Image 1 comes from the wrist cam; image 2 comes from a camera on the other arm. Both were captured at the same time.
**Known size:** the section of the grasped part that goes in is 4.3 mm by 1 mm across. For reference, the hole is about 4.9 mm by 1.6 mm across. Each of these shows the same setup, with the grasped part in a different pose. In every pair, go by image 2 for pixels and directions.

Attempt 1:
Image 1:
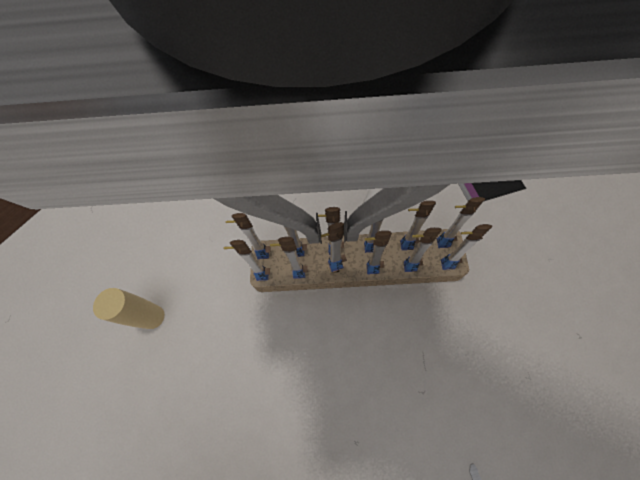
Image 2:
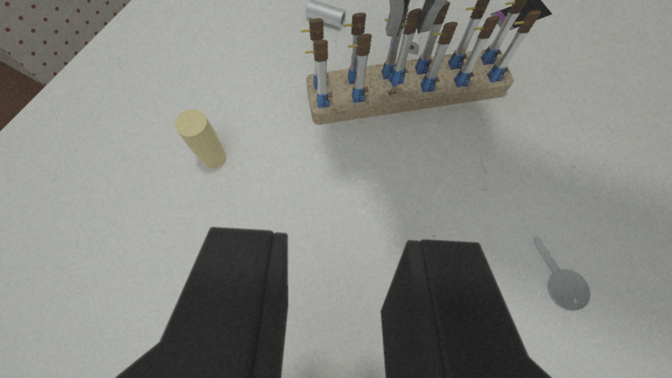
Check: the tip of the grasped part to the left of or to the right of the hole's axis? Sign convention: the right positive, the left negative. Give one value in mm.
0
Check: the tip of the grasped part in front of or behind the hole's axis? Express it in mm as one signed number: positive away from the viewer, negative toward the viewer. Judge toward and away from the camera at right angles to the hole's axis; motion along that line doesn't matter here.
0
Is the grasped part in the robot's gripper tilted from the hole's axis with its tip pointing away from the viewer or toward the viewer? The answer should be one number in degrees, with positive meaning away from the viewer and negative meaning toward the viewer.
0
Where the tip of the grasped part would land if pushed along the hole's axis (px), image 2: (392, 92)
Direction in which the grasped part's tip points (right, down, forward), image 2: [-0.02, 0.35, 0.94]

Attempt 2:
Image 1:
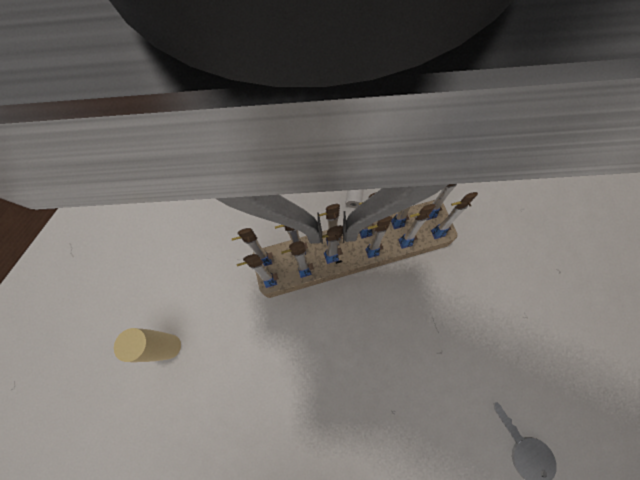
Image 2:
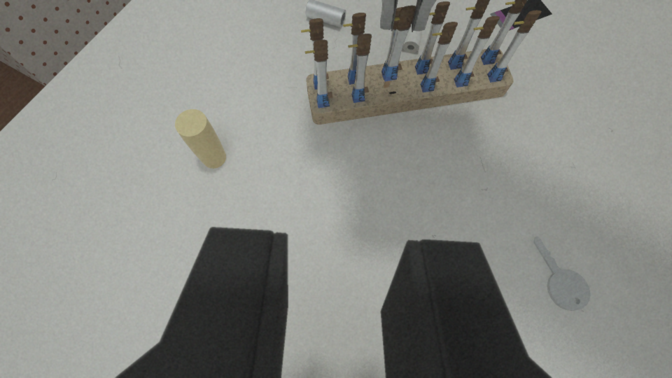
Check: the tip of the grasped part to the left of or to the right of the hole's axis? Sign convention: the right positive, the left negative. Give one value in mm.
-6
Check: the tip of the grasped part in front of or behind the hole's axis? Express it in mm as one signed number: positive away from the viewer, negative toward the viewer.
-3
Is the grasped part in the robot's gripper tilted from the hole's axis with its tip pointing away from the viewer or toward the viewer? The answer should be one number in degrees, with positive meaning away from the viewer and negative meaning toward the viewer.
4
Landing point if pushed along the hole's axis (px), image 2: (384, 94)
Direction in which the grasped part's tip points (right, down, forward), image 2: [-0.03, 0.29, 0.96]

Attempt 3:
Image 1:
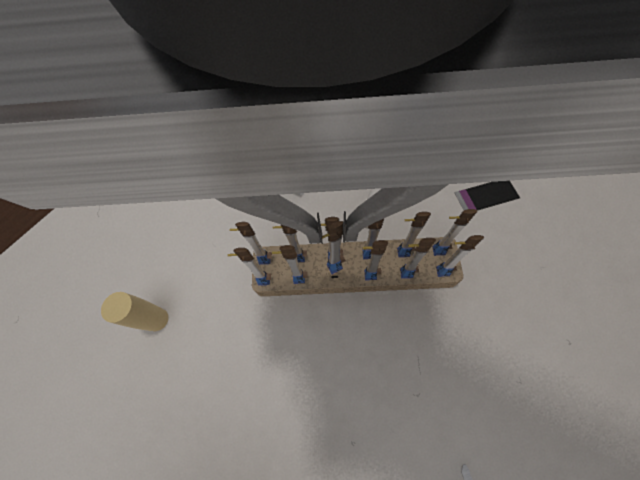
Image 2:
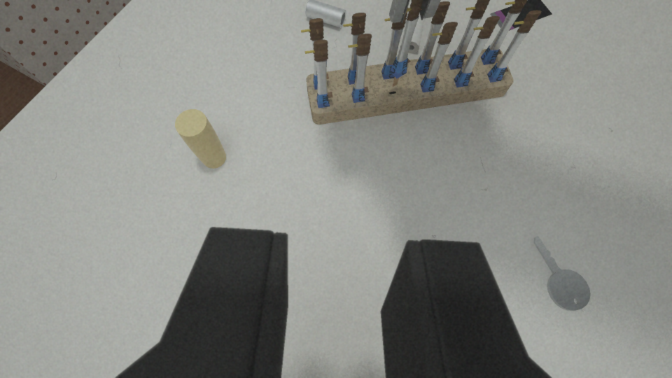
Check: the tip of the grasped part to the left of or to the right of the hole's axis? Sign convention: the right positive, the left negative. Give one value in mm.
0
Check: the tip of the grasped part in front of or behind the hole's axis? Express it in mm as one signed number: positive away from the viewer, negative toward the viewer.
0
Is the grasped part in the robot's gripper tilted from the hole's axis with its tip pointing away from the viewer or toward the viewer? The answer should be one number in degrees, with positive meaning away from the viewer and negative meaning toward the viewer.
-1
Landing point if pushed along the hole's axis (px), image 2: (392, 92)
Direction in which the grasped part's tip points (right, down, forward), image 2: [-0.02, 0.37, 0.93]

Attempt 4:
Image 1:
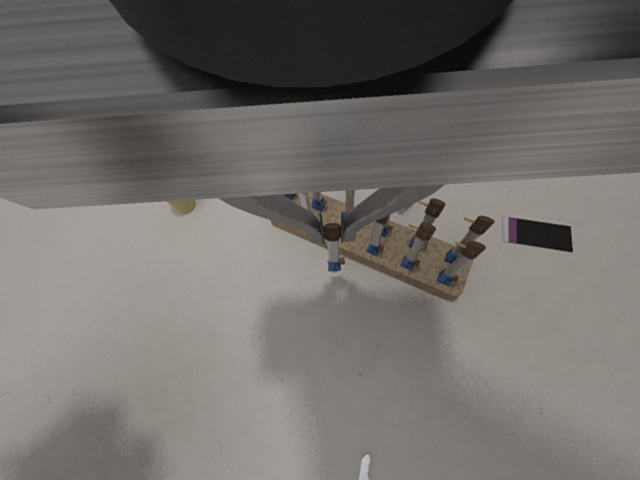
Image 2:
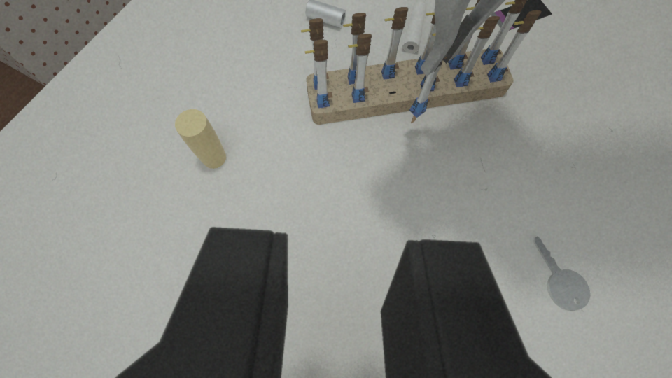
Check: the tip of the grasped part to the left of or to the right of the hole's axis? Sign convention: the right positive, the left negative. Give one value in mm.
20
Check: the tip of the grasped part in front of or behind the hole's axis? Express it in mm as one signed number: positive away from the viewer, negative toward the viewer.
-21
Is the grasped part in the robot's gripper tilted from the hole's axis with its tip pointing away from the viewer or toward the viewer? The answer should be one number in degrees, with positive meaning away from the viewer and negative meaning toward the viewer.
0
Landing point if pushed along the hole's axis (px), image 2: (412, 123)
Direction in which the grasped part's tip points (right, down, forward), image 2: [-0.02, 0.36, 0.93]
